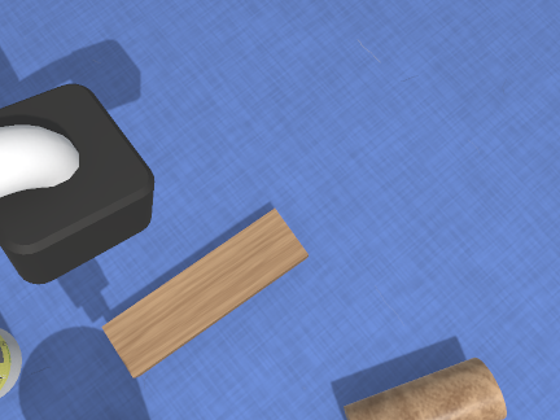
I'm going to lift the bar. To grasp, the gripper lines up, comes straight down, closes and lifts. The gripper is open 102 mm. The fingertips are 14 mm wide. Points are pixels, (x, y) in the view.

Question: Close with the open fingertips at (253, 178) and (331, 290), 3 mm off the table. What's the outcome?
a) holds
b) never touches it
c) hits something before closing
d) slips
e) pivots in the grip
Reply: a
